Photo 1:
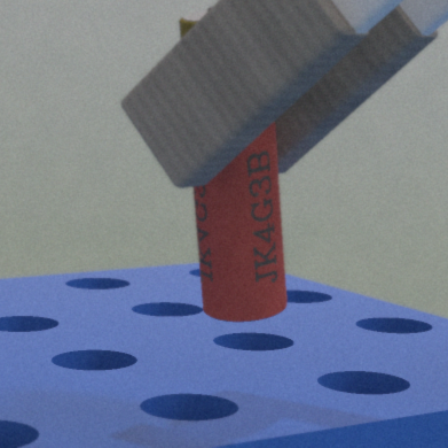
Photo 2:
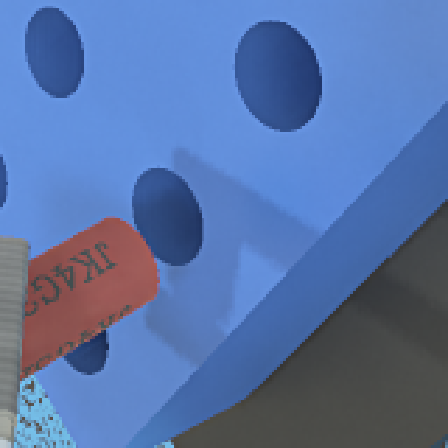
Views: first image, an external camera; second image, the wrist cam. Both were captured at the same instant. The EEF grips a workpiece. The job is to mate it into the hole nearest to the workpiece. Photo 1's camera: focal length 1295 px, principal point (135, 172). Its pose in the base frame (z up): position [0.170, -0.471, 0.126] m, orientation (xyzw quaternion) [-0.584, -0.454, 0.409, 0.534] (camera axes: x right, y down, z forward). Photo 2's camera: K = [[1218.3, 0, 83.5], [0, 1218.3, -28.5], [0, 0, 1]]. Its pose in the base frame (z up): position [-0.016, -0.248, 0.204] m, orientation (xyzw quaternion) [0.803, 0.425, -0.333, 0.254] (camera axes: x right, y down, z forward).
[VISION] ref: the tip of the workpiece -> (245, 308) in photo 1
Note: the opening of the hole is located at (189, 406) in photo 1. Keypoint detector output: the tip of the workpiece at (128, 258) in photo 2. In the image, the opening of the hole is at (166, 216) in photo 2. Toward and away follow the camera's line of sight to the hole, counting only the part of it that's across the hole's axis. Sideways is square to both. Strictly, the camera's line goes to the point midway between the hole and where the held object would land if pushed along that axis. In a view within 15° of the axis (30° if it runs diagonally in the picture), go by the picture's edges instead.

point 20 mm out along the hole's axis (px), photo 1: (190, 292)
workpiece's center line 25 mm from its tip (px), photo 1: (234, 165)
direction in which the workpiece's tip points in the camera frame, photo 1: [0.09, 0.97, 0.24]
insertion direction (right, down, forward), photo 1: [-0.01, 1.00, 0.09]
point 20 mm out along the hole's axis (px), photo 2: (78, 248)
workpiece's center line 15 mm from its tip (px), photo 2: (54, 302)
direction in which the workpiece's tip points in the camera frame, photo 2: [0.76, -0.29, 0.58]
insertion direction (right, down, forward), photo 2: [0.75, -0.13, 0.65]
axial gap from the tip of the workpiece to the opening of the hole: 1.80 cm
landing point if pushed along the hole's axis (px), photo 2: (208, 228)
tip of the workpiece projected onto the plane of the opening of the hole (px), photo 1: (243, 412)
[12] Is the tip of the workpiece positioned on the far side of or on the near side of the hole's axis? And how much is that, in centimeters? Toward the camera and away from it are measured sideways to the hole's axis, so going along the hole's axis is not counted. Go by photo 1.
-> near side, 0.25 cm
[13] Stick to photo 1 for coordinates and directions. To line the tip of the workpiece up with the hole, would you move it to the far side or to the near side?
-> far side
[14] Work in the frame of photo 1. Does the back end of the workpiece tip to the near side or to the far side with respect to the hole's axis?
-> near side
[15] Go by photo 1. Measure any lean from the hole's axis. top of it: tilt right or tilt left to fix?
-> right
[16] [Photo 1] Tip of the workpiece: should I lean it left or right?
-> Left.
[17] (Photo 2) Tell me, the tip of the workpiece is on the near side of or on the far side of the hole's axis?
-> near side
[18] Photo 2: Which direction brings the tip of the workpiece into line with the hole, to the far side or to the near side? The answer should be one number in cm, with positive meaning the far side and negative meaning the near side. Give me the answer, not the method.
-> 0.87
